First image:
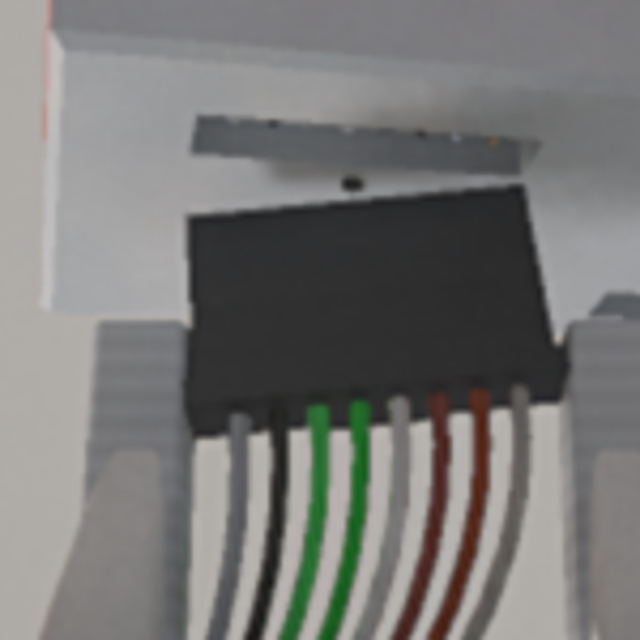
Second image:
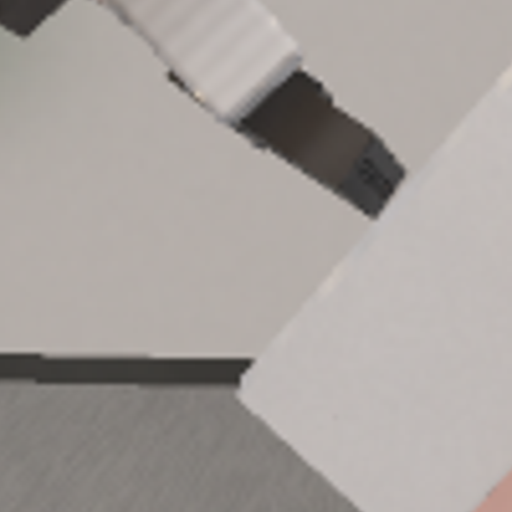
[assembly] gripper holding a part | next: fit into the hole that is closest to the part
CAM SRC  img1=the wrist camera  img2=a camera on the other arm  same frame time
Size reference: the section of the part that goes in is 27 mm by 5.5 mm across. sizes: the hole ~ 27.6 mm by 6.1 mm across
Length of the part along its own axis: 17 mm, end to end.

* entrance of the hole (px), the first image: (367, 147)
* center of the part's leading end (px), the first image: (356, 216)
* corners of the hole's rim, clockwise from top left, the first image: (196, 114), (544, 140), (521, 177), (188, 154)
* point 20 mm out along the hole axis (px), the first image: (378, 382)
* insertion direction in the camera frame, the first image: [-0.04, -0.92, 0.39]
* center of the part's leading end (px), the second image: (376, 180)
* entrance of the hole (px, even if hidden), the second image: (383, 246)
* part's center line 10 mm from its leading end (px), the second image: (282, 118)
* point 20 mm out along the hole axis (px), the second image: (213, 95)
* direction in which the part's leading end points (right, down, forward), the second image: [0.81, 0.55, -0.20]
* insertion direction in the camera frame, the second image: [0.74, 0.66, -0.13]
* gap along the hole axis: 4 mm
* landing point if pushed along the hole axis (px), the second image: (412, 212)
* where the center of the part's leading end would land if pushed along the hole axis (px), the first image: (354, 171)

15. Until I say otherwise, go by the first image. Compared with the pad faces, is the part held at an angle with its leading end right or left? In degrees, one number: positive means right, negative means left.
-6

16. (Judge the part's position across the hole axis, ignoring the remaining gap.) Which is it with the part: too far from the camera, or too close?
Too far from the camera, 4 mm.

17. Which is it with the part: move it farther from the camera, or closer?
Move it closer to the camera, 4 mm.

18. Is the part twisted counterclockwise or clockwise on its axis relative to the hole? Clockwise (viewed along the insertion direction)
counterclockwise

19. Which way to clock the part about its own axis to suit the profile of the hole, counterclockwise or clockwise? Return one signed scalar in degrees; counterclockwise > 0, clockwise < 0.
-12

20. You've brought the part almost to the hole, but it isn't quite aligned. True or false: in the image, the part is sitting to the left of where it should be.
True

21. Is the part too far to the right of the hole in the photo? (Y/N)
N

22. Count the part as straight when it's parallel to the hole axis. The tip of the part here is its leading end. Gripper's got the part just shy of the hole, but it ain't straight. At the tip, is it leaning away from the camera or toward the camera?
Away

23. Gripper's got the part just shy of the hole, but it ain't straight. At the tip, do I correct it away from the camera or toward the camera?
Toward

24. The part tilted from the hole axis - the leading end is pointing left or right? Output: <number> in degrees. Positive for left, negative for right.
+4

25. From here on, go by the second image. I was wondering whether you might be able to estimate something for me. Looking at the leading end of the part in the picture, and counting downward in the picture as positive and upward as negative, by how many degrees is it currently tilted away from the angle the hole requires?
-8°

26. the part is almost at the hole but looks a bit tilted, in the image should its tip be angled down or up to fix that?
its tip should be angled down.

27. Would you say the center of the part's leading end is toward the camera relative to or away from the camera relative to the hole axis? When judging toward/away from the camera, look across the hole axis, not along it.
toward

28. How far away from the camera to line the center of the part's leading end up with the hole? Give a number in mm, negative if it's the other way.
+1
